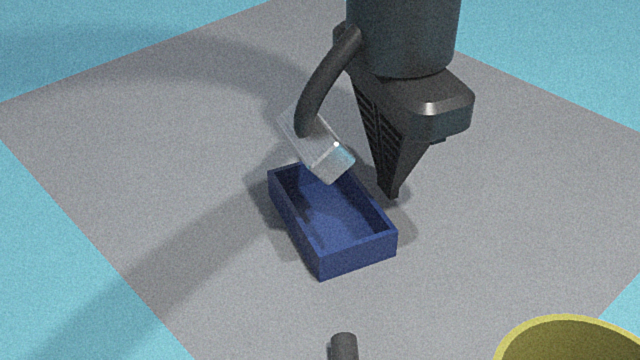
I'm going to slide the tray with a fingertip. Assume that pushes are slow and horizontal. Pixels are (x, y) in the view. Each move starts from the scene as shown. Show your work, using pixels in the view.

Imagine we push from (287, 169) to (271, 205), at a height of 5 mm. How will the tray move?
Center of mass: (329, 215)
Looking along the push, its line passes 46 mm right of the center of mass.
Pushing on the right turns it counterclockwise.
Answer: It slides, and turns counterclockwise by about 30° (seen from above).

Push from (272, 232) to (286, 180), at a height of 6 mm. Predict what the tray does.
Center of mass: (329, 215)
Looking along the push, its line passes 38 mm left of the center of mass.
Pushing on the left turns it clockwise.
Answer: It slides, and turns clockwise by about 20° (seen from above).

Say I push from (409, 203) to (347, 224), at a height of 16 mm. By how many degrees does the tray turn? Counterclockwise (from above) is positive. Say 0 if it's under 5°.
Center of mass: (329, 215)
Looking along the push, its line passes 20 mm left of the center of mass.
Pushing on the left turns it clockwise.
Answer: -14
